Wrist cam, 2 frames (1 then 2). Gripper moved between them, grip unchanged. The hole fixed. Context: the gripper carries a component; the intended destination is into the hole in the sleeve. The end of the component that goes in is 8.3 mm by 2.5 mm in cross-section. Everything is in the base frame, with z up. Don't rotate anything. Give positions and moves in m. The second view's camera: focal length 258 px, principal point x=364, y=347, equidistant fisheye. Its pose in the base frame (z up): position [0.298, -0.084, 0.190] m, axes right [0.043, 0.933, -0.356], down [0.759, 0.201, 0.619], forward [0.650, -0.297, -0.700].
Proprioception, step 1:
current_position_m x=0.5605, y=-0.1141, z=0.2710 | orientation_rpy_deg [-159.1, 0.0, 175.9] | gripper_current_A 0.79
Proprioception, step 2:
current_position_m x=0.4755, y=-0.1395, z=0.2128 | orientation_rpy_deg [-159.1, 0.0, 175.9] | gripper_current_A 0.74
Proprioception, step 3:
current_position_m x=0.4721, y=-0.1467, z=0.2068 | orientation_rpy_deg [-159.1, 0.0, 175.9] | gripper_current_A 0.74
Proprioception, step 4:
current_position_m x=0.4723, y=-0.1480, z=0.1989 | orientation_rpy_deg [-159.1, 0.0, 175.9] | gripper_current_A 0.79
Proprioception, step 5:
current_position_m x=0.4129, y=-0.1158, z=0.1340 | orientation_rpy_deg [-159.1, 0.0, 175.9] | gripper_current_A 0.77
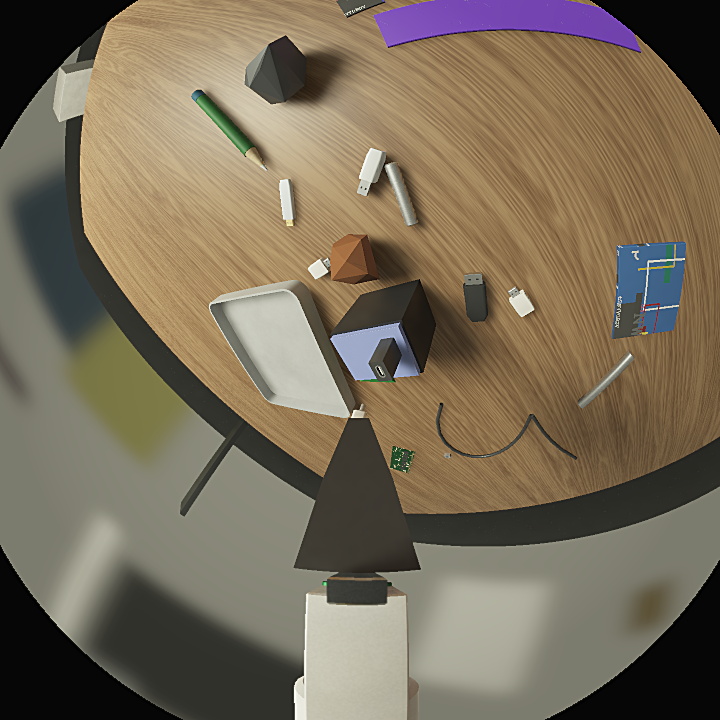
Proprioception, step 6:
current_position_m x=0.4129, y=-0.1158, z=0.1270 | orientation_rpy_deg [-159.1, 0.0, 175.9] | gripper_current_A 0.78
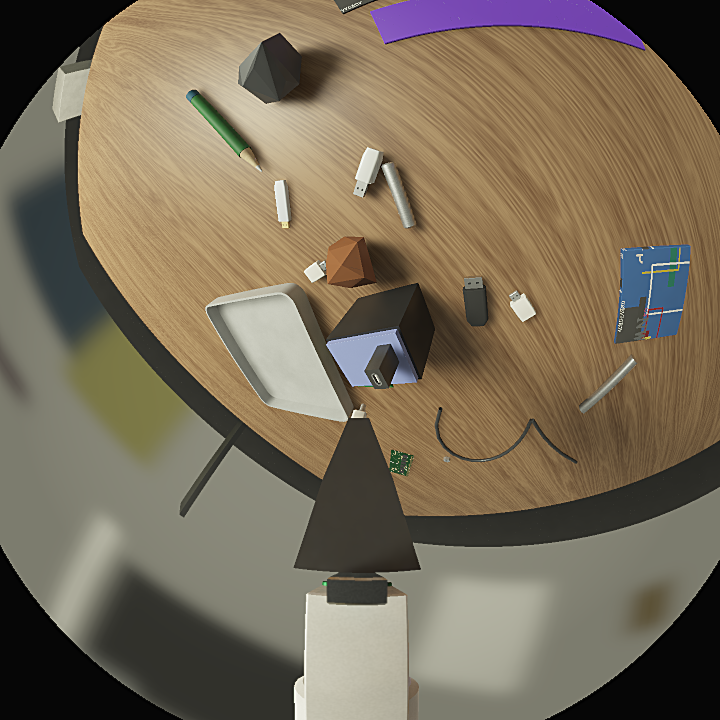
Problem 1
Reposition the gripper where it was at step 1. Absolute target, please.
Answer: x=0.5605, y=-0.1141, z=0.2710
